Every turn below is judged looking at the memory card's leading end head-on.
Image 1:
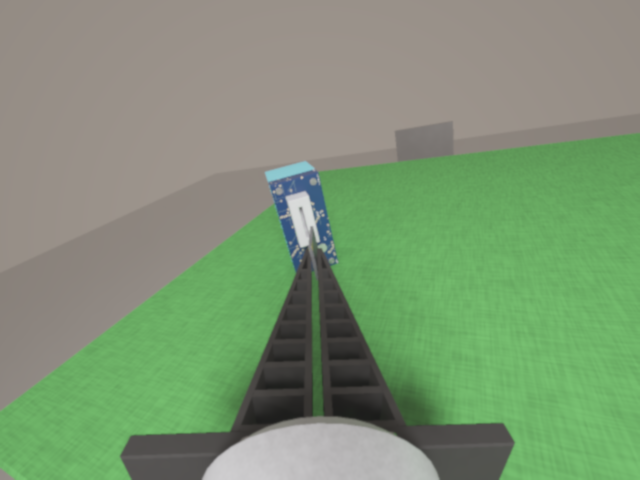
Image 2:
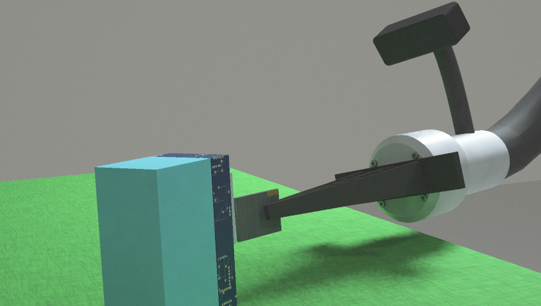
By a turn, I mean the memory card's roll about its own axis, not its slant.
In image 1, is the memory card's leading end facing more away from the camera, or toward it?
away
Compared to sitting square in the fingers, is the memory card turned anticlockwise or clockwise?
clockwise
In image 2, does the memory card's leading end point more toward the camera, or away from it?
toward
